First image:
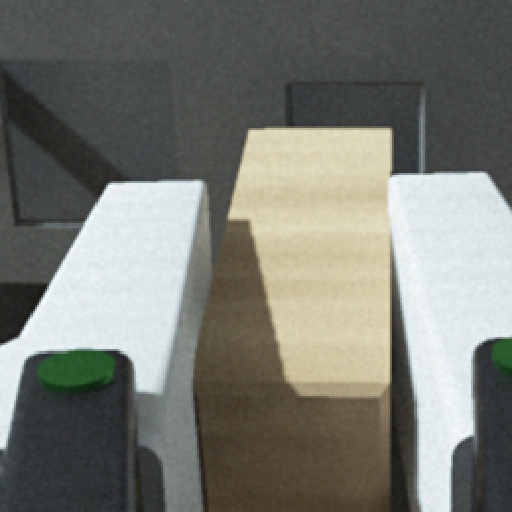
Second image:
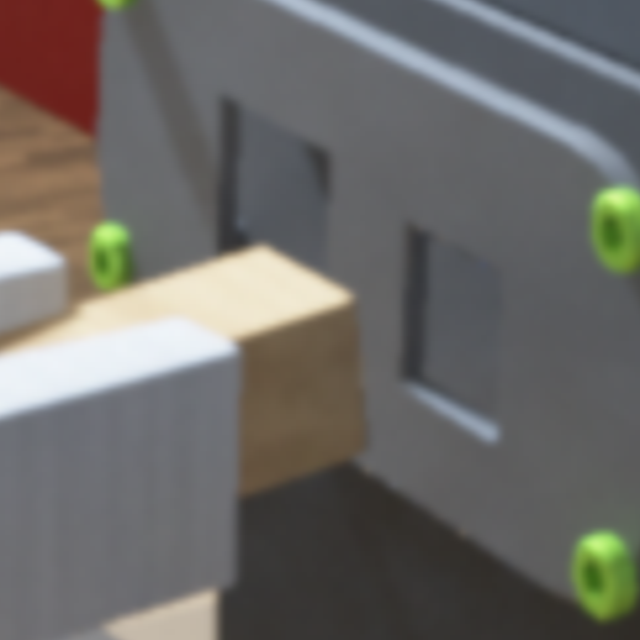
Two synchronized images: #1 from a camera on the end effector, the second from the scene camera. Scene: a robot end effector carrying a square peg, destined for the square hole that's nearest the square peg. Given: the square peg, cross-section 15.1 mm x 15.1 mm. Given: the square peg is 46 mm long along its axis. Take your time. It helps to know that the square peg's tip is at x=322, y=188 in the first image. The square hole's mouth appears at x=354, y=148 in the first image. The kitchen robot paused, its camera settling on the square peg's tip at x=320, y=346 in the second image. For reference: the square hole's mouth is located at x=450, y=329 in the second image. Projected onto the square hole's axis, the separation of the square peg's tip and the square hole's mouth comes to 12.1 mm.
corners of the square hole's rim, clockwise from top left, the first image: x=289, y=85, x=419, y=86, x=418, y=208, x=292, y=207
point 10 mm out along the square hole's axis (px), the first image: x=348, y=176
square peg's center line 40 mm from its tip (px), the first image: x=297, y=418
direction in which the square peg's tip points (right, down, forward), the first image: [0.07, -0.49, 0.87]
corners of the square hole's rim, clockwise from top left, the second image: x=408, y=226, x=500, y=276, x=492, y=436, x=402, y=380
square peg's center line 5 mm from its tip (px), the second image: x=274, y=362
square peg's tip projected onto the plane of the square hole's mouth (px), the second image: x=433, y=327
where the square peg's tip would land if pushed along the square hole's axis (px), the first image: x=331, y=153
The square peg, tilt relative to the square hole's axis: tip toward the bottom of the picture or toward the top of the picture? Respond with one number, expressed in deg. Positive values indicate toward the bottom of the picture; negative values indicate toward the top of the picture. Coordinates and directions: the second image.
-7.7
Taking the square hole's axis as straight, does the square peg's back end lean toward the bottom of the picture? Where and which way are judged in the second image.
yes
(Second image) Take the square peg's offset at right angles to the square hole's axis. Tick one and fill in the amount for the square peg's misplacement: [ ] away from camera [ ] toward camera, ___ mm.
Away from camera, 2.8 mm
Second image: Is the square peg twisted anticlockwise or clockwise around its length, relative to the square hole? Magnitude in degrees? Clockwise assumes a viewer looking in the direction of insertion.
0.0°
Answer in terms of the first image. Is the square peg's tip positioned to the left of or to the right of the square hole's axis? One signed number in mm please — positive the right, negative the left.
-2.6
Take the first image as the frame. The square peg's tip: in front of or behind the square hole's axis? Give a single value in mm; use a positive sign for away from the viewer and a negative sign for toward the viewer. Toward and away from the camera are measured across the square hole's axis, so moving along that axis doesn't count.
+1.3
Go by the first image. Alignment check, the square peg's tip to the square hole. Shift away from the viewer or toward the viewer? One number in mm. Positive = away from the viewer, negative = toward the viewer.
-1.3
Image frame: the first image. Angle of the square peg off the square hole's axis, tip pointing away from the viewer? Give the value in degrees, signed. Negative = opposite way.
-6.8
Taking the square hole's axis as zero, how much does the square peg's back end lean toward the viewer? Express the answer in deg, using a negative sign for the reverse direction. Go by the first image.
-6.8
